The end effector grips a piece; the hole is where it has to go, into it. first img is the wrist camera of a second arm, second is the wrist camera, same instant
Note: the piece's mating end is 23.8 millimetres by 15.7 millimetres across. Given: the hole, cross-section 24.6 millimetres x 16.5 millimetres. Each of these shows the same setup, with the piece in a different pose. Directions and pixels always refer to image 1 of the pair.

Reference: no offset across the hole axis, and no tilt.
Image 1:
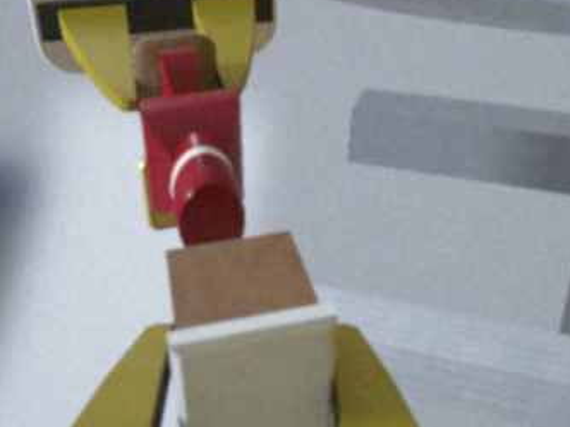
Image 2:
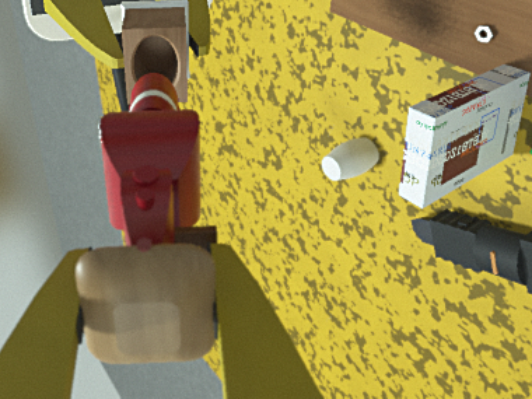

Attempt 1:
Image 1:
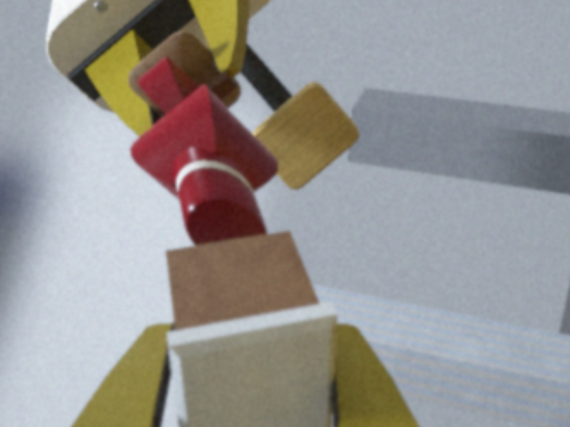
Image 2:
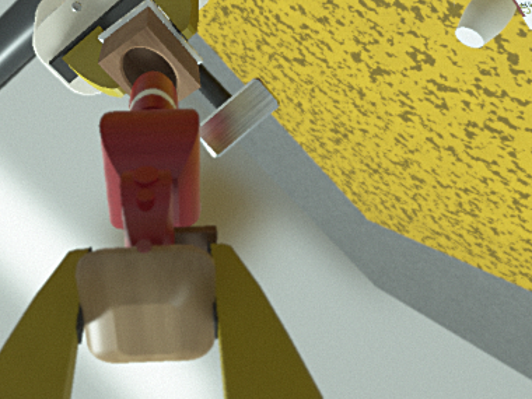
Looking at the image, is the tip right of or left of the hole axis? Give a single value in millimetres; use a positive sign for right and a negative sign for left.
2.8
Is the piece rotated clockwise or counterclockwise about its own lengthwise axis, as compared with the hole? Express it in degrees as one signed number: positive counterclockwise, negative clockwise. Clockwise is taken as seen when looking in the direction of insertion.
-37
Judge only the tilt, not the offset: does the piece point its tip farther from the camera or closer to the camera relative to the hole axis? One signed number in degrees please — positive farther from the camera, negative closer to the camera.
0
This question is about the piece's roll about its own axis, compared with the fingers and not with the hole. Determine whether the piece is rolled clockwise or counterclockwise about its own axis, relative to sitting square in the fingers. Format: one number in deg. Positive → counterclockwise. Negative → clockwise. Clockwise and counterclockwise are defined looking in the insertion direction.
0
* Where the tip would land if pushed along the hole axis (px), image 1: [247, 303]
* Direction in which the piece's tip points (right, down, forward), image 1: [0.25, 0.48, -0.84]

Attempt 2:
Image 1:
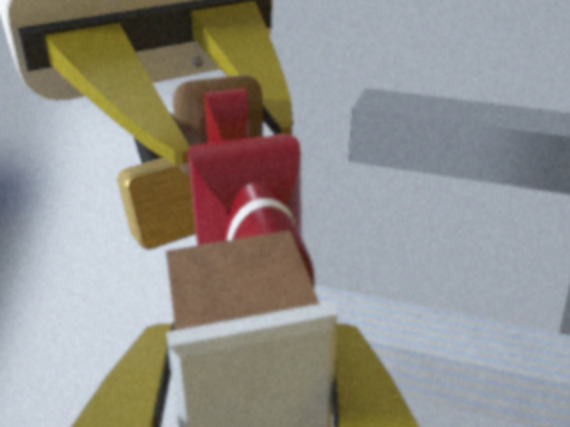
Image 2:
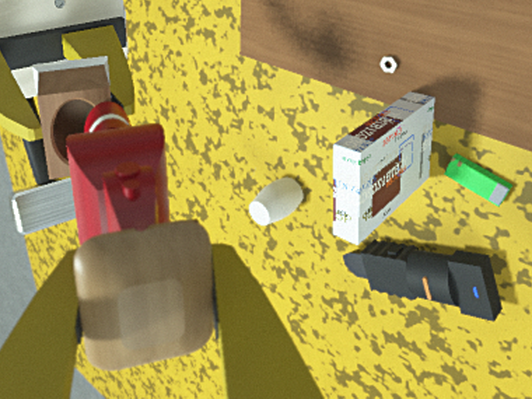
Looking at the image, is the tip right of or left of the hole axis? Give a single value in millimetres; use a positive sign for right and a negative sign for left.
9.4
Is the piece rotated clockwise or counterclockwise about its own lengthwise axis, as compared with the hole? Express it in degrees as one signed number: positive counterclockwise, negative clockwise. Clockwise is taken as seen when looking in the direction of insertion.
0
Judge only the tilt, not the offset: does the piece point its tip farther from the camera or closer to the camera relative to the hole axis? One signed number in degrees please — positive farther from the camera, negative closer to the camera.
-4
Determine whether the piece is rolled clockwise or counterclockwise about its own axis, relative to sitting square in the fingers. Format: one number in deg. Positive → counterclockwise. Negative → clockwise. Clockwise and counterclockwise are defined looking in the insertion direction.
1
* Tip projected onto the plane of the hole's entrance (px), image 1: [279, 292]
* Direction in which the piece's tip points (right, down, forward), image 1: [0.24, 0.41, -0.88]

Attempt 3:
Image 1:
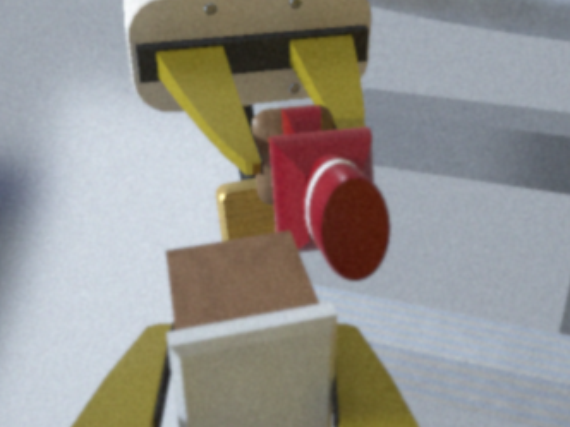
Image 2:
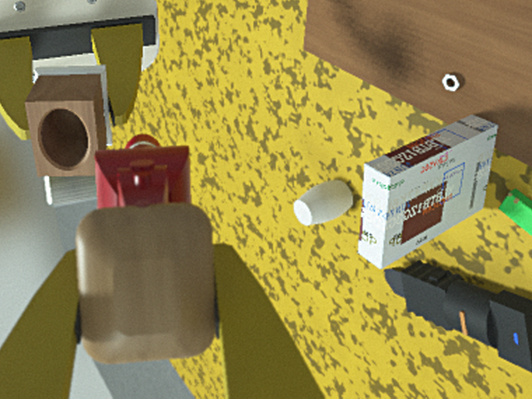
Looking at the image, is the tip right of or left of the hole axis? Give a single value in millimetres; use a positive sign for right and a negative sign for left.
28.5
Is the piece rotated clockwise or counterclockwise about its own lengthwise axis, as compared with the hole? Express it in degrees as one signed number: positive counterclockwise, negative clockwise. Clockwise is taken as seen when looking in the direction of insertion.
0
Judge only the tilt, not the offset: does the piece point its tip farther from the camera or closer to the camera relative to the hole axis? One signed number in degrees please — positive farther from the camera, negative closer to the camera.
-20
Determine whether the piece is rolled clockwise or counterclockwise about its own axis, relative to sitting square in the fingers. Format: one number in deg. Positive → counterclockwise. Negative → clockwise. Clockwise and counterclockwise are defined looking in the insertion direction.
0
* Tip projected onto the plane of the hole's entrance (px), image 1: [370, 256]
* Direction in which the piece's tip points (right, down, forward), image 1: [0.16, 0.16, -0.98]

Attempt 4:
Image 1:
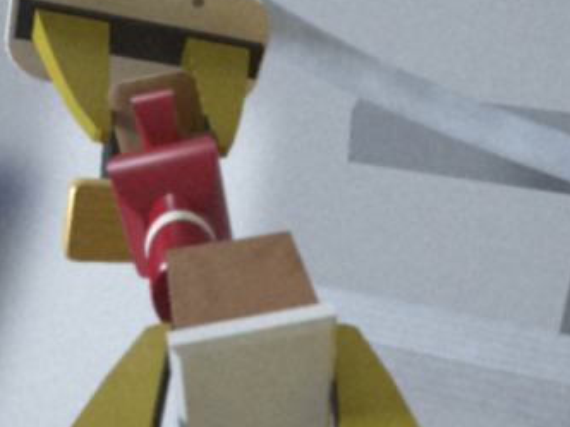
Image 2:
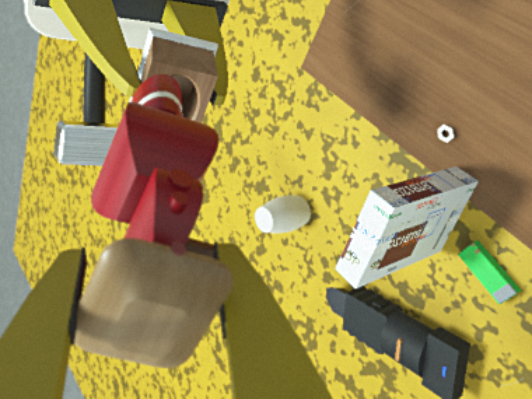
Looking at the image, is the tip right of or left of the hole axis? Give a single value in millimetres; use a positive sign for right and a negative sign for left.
-7.9
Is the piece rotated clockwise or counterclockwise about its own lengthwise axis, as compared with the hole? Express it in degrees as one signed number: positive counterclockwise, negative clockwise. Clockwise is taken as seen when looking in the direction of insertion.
-6
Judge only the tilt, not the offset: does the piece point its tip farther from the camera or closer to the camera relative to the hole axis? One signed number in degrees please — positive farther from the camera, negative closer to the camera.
0
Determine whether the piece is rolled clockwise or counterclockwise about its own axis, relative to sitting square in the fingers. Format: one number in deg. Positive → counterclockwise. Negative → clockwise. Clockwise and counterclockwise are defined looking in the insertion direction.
-23
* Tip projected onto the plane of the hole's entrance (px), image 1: [195, 329]
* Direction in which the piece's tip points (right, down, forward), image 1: [0.25, 0.47, -0.85]

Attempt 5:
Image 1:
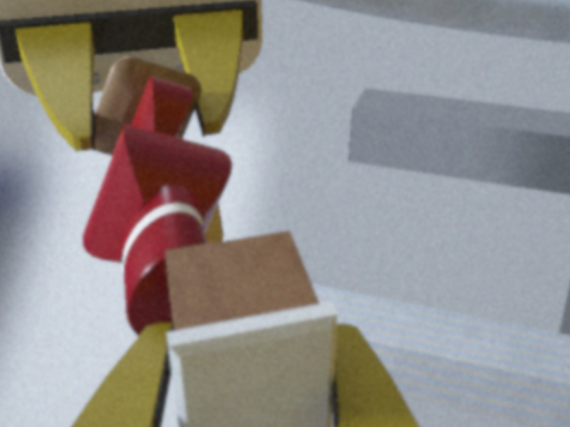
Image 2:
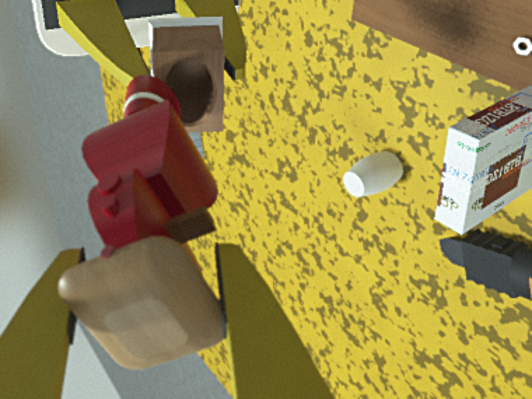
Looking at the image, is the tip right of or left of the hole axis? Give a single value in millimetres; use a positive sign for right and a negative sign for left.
-11.4
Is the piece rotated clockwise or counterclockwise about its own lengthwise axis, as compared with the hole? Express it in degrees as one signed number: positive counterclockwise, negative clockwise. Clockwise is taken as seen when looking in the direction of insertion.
25
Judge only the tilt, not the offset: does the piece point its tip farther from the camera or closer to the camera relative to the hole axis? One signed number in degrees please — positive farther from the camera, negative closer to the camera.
0
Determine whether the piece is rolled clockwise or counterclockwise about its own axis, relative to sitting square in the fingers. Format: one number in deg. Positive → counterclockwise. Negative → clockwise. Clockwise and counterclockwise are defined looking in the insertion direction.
25
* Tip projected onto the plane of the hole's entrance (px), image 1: [171, 306]
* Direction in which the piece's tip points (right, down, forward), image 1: [0.25, 0.47, -0.85]
